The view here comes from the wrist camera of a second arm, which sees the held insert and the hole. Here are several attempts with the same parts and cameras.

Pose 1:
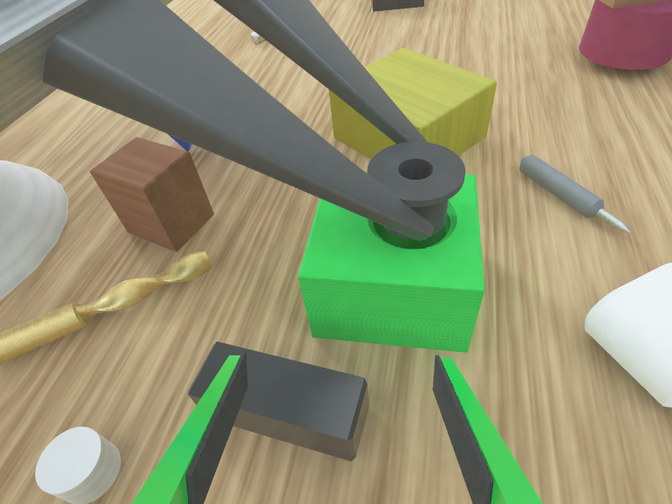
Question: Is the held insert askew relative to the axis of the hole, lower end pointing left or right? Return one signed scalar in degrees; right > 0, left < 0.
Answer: 0
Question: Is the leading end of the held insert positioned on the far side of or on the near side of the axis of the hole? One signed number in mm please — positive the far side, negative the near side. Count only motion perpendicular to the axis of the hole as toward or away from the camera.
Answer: -0.1
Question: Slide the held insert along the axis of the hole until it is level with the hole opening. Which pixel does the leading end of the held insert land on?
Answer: (412, 217)

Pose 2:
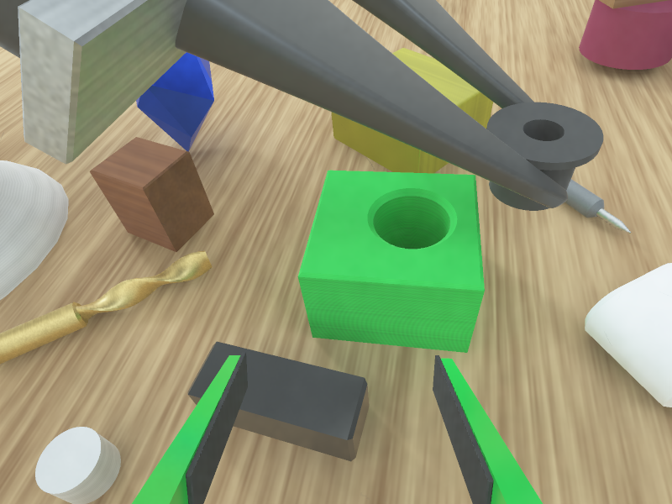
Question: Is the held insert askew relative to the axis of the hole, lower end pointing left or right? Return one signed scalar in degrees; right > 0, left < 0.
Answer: 0
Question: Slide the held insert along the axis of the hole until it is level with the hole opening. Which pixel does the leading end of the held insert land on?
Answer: (516, 217)

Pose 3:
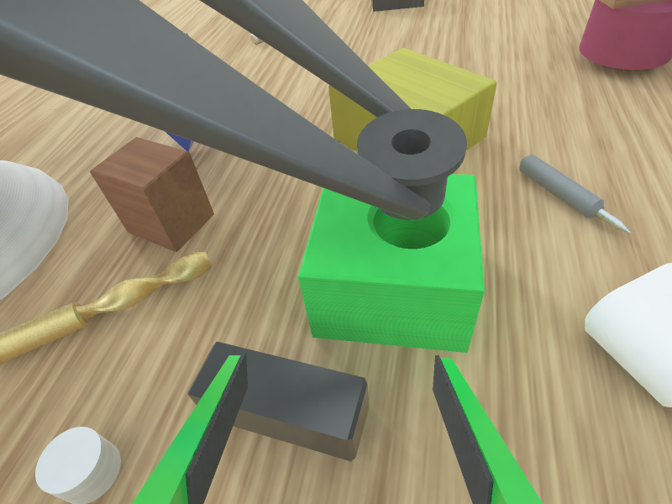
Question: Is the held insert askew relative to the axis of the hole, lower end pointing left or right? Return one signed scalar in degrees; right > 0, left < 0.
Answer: 0
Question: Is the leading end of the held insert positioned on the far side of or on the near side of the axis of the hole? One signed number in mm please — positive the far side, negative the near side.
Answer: -4.2
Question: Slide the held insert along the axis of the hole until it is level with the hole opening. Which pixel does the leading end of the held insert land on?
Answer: (407, 226)

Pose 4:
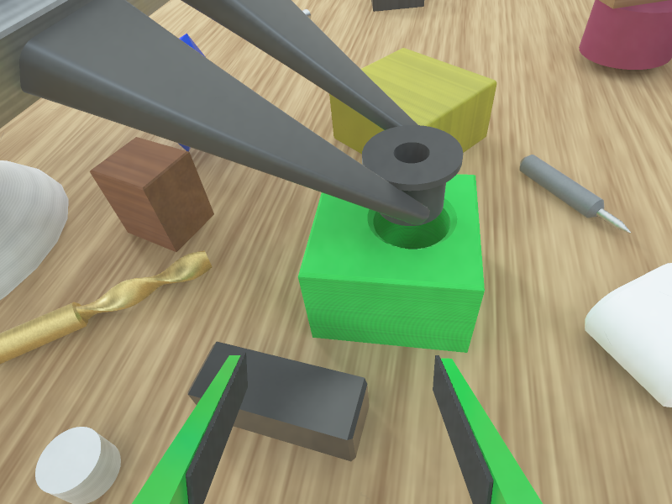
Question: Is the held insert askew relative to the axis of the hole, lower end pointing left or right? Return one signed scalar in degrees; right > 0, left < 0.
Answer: 0
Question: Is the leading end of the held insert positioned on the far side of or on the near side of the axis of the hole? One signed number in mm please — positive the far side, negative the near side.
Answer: 0.1
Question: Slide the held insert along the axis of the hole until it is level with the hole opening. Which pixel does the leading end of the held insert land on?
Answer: (408, 216)

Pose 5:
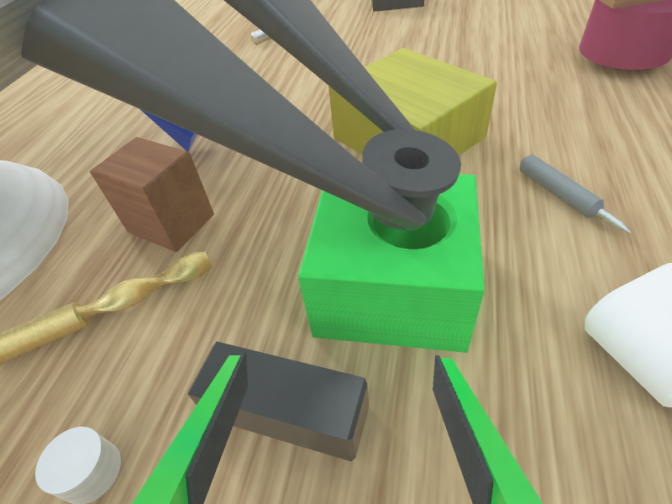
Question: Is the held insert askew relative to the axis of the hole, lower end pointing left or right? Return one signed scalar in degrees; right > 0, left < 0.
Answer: -8
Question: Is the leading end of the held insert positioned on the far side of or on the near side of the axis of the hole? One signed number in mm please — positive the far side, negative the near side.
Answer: 0.5
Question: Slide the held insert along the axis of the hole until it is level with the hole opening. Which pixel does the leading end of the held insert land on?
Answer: (400, 215)

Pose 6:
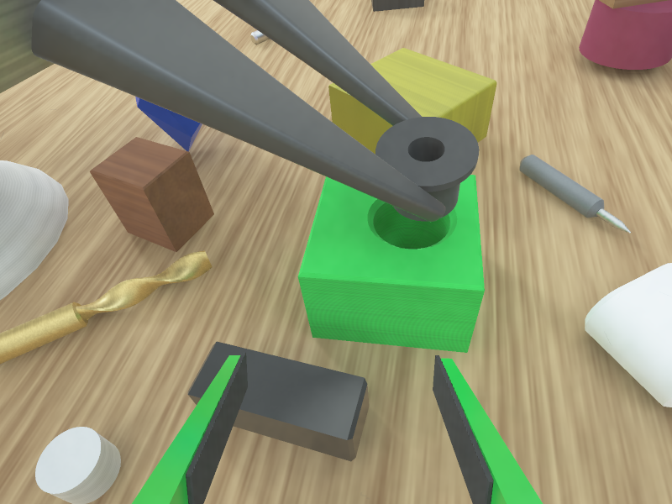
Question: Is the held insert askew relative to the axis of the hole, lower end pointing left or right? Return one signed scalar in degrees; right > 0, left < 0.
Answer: 1
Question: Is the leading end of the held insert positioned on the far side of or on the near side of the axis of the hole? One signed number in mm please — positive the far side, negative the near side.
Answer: 1.8
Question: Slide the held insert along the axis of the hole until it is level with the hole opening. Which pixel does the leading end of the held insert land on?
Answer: (422, 213)
